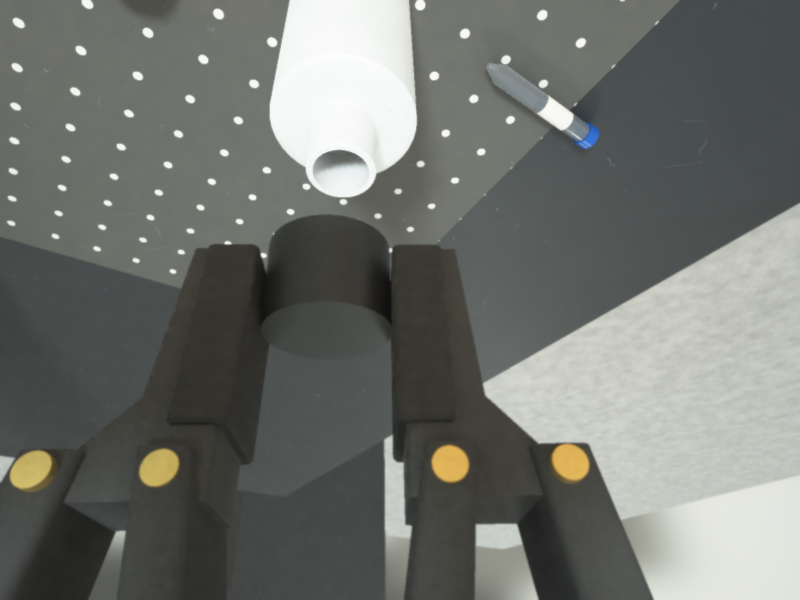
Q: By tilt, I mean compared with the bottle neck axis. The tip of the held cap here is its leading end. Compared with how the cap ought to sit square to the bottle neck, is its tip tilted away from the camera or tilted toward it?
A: Toward it
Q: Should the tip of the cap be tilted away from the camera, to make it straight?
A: Yes
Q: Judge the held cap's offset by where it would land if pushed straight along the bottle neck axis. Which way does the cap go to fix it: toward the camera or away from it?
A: Away from the camera, 18.8 mm.
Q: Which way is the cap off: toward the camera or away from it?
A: Toward the camera, 18.8 mm.
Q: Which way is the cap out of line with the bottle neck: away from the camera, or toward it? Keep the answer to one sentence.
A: It is out of line toward the camera.
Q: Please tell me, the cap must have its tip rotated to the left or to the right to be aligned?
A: To the right.
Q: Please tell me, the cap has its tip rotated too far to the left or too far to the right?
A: Too far to the left.
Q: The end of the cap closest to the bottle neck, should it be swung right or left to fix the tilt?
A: It should be swung right.
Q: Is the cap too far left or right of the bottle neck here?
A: left
